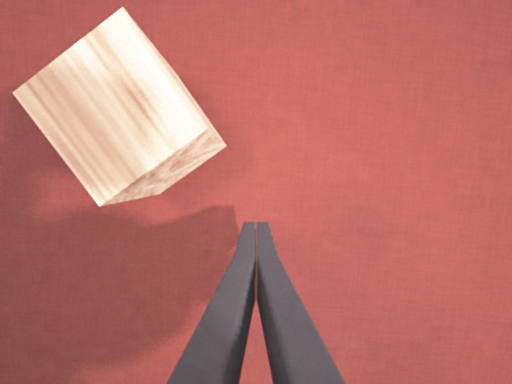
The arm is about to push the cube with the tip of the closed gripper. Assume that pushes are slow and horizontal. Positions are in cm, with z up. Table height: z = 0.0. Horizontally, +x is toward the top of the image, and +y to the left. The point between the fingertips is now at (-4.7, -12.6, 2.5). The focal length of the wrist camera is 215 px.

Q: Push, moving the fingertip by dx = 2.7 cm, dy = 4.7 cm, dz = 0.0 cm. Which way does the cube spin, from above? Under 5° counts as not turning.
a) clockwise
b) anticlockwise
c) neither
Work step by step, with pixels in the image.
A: The push goes from (256, 242) to (135, 175).
In the image, it goes mostly left.
The center of mass is at (146, 125). Projected to the push's height, it's at (141, 123).
The push's line passes below the center of mass.
Pushing left, below the center of mass, turns it clockwise.
Answer: a
